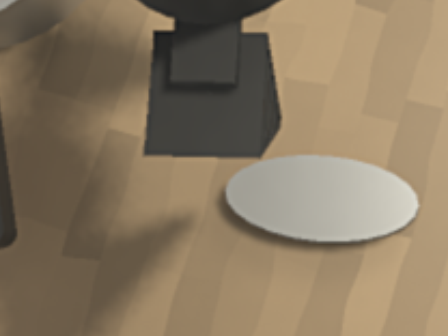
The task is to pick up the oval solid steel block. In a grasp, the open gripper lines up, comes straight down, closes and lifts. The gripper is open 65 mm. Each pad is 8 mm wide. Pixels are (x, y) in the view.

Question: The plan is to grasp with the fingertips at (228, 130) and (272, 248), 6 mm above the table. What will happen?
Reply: It slips out as the fingers close.
